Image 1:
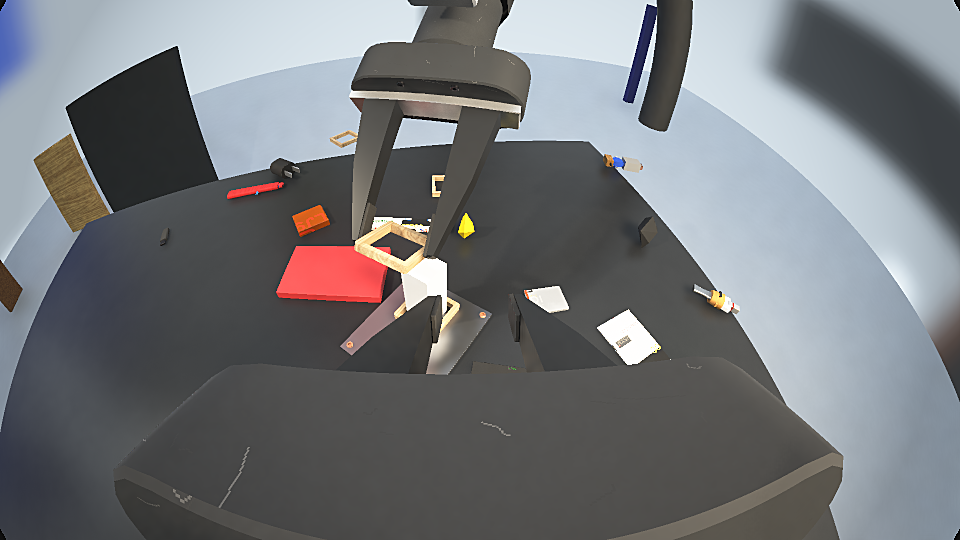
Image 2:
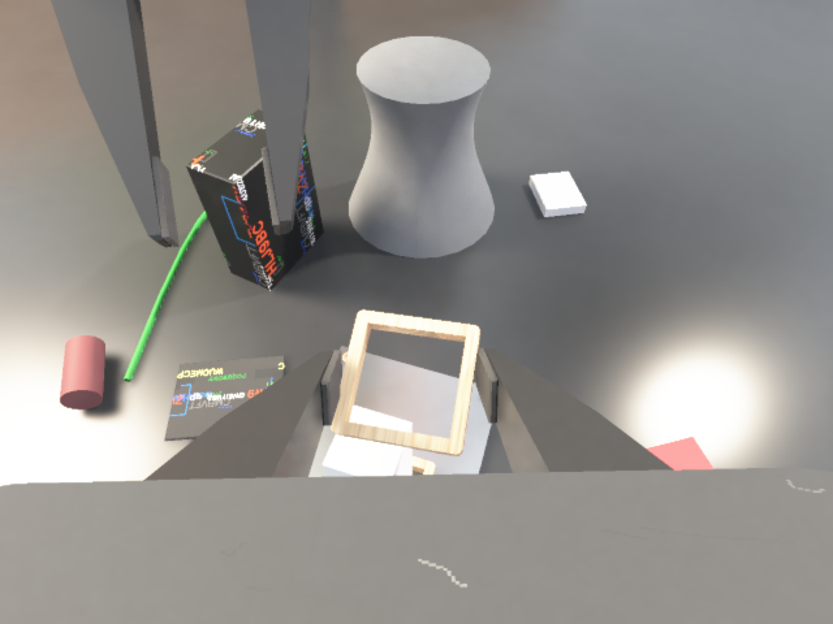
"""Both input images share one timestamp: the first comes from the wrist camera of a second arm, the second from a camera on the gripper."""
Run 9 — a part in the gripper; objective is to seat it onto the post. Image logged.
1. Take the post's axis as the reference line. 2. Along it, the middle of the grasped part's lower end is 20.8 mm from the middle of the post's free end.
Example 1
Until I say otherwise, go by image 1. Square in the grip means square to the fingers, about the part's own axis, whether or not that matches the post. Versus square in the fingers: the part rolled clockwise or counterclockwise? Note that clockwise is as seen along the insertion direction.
clockwise
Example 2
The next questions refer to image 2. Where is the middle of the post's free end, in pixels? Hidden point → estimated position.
[368, 443]
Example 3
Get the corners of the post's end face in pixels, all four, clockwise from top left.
[349, 404], [411, 422], [388, 486], [322, 464]
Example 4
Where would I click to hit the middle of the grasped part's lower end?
[408, 382]
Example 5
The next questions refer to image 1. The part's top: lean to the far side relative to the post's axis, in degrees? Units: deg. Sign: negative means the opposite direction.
11
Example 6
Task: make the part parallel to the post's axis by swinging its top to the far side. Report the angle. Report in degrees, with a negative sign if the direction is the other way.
-11
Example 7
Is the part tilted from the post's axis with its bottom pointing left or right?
left
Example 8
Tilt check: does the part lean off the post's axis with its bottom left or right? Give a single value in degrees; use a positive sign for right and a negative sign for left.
-12
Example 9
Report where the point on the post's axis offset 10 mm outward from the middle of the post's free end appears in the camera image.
[422, 255]
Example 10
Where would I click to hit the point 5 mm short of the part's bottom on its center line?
[397, 241]
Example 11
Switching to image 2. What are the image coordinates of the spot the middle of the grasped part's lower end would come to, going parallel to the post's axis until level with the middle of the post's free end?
[409, 414]
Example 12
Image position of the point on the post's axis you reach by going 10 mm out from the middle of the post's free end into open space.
[365, 429]
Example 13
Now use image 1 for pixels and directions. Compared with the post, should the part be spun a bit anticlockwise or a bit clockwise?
clockwise
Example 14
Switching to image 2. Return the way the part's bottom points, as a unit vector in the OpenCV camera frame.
[0.10, 0.37, 0.92]
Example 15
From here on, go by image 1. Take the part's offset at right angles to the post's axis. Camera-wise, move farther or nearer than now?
Farther
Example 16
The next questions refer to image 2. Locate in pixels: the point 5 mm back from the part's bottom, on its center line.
[406, 378]
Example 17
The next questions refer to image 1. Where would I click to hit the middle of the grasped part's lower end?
[396, 249]
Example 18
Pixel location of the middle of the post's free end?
[423, 266]
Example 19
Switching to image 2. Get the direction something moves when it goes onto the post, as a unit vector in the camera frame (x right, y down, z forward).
[0.00, 0.61, 0.79]
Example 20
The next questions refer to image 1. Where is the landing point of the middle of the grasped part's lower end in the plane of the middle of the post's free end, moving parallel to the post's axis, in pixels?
[399, 272]
